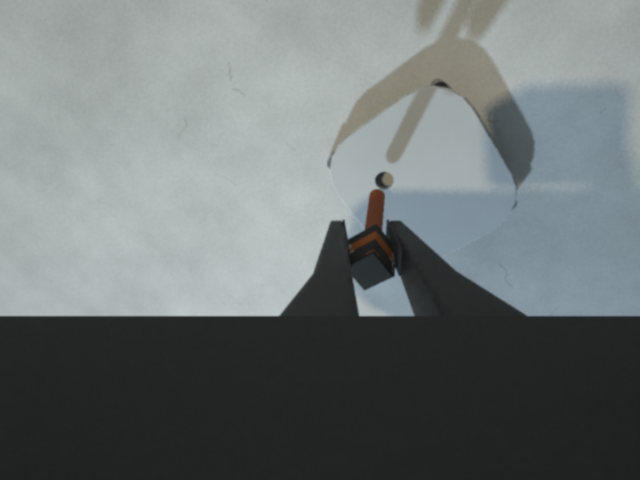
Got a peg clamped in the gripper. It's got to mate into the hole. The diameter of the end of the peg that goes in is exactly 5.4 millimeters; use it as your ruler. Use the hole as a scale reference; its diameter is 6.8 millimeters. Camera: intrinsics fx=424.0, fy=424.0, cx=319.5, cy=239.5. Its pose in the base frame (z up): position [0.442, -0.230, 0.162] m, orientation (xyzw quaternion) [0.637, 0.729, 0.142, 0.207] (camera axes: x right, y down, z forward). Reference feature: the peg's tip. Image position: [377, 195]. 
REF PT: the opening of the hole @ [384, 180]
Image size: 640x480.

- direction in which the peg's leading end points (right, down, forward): [0.16, -0.56, 0.81]
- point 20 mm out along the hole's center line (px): [384, 202]
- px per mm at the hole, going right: 2.8
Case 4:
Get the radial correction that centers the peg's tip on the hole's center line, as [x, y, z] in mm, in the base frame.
[-2.8, 2.1, 0.0]
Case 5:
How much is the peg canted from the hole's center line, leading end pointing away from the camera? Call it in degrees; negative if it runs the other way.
-5.9
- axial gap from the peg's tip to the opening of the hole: 8 mm
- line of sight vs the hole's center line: 20.2°
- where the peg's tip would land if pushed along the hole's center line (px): [377, 187]
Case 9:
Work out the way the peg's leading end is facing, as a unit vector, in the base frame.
[-0.11, 0.03, -0.99]
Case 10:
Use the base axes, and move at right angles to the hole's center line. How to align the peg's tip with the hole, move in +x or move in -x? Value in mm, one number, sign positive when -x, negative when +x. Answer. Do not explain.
3
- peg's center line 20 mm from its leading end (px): [373, 225]
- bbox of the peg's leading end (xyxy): [370, 189, 383, 200]
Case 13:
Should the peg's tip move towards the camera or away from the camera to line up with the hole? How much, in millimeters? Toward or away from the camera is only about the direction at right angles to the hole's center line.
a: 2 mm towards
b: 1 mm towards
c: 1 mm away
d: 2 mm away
a
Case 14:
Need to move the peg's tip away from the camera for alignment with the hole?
no
